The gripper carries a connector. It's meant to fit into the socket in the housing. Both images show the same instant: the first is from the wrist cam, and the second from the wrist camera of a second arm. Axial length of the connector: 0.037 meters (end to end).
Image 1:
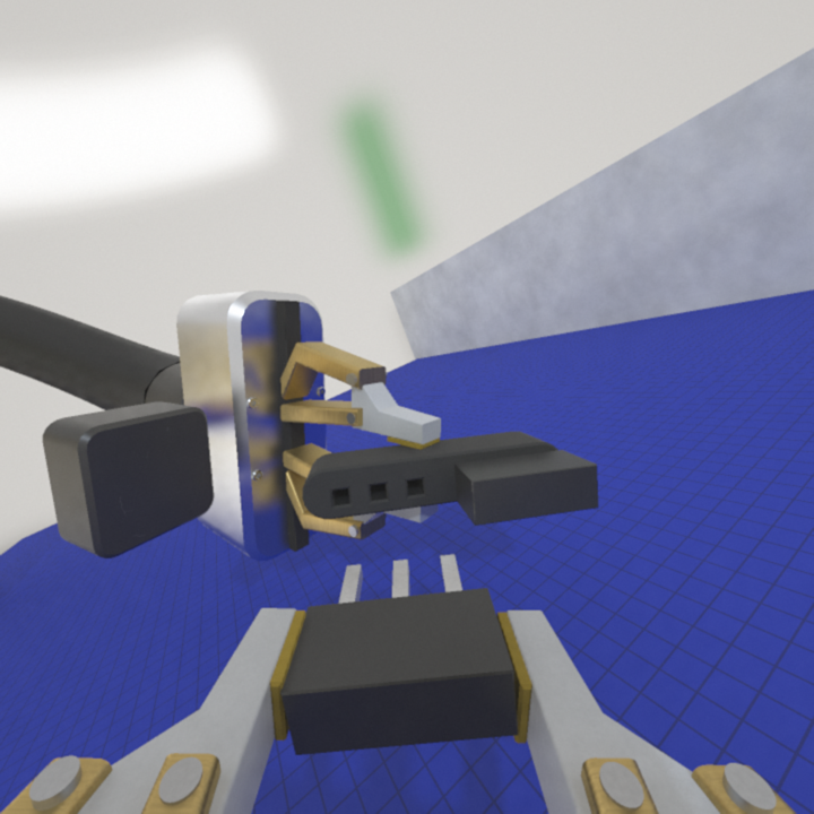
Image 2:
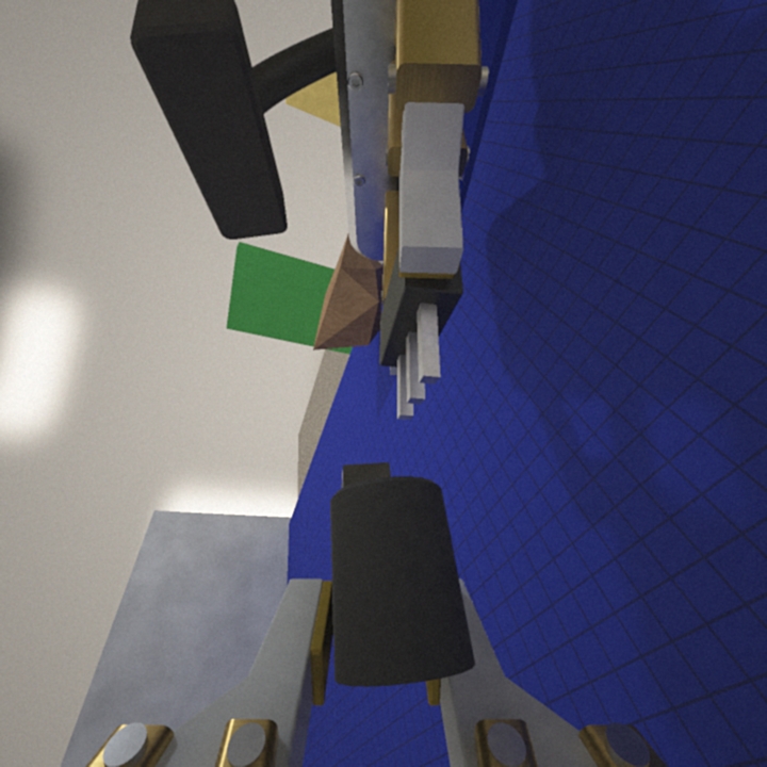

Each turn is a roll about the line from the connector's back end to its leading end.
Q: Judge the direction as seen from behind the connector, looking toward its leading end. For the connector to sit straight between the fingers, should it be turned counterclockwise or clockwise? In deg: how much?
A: 7° clockwise
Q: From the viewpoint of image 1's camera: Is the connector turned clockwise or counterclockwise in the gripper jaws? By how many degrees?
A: 7° counterclockwise
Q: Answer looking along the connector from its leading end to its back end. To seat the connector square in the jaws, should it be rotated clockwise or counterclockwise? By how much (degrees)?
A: 7° counterclockwise
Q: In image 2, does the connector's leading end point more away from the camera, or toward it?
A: toward
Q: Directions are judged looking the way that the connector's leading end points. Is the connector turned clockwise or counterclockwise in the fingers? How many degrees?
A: 7° counterclockwise
